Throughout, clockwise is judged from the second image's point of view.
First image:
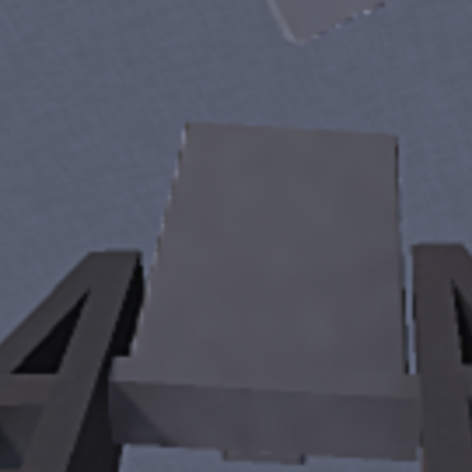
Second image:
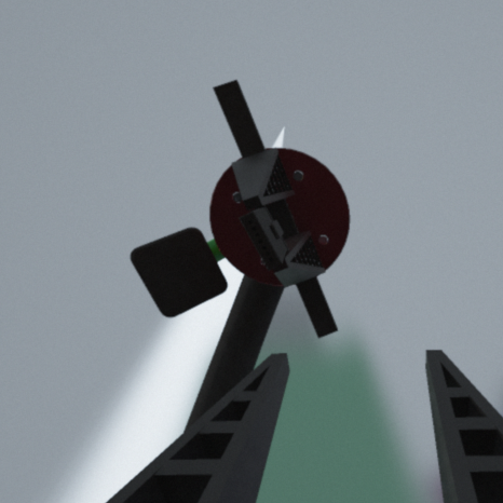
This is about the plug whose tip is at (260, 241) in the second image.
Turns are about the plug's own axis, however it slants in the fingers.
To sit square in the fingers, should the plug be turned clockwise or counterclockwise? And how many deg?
5.7 deg clockwise
